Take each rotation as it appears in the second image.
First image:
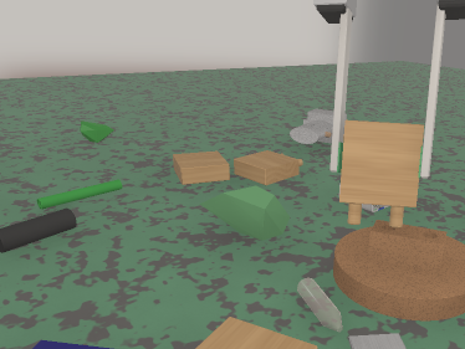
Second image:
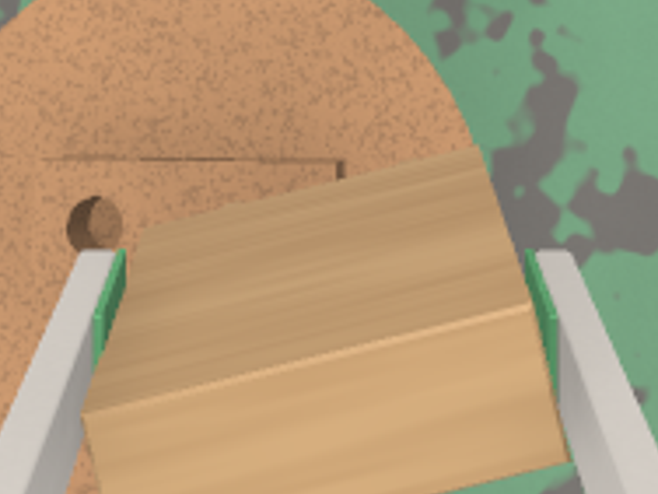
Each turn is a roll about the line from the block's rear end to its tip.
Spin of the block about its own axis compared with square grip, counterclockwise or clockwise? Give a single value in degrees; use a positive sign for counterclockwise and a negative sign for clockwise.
14
